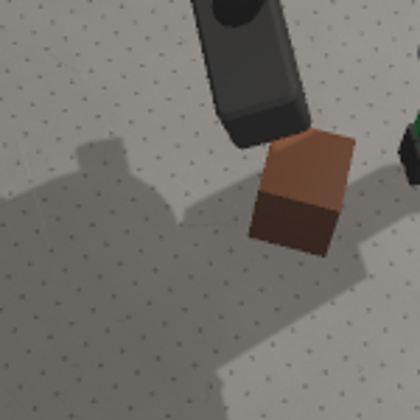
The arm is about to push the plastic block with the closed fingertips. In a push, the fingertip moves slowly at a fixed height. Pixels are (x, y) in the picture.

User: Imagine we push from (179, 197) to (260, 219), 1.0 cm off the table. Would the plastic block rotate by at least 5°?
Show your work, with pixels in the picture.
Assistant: In the picture, it goes mostly right.
The center of mass is at (300, 188). Projected to the push's height, it's at (298, 199).
The push's line passes below the center of mass.
Pushing right, below the center of mass, turns it counterclockwise.
Answer: Yes
